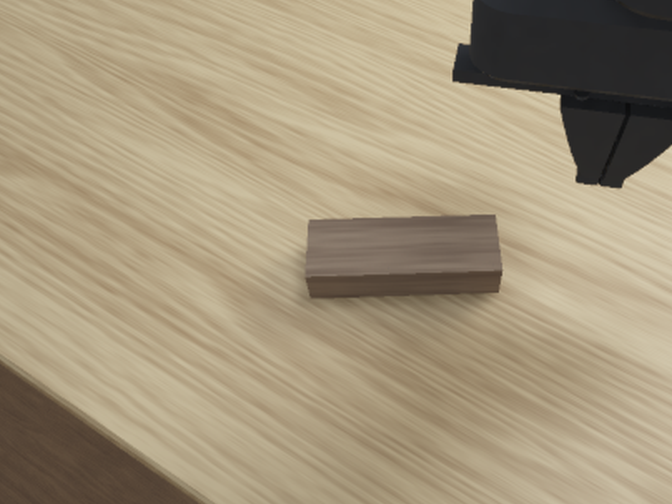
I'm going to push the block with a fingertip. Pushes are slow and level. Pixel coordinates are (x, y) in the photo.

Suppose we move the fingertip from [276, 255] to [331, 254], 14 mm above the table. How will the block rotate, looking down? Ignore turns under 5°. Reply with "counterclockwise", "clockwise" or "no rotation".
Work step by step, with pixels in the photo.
In the photo, it goes mostly right.
The center of mass is at [403, 256]. Projected to the push's height, it's at [403, 251].
The push's line passes through the center of mass.
Pushing right, through the center of mass, slides it with almost no turn.
Answer: no rotation
